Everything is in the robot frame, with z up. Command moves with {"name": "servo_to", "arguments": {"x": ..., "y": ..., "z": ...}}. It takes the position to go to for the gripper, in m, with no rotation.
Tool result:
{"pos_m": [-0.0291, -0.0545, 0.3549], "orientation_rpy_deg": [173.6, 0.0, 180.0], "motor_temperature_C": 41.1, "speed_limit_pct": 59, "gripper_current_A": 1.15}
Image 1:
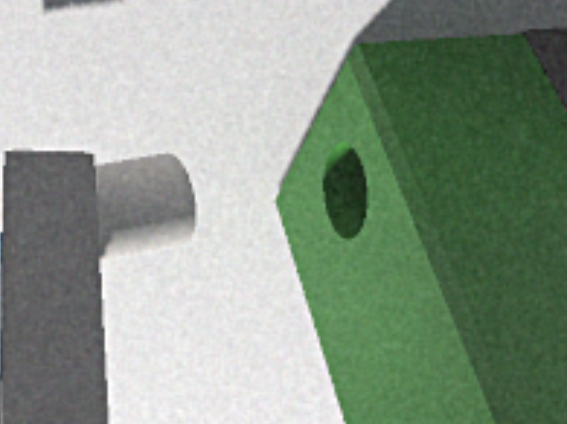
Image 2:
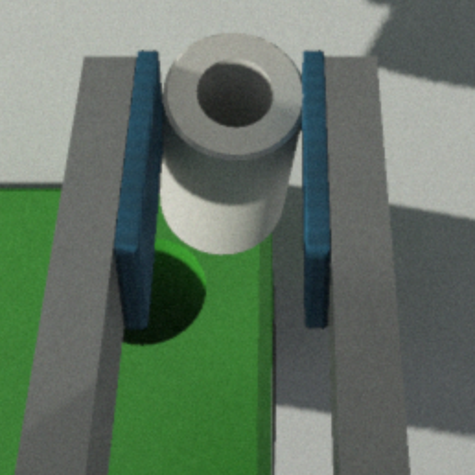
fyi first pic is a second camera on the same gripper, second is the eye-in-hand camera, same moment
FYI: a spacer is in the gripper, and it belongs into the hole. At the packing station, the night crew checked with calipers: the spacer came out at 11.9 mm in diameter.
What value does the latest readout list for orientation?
[173.6, 0.0, 180.0]
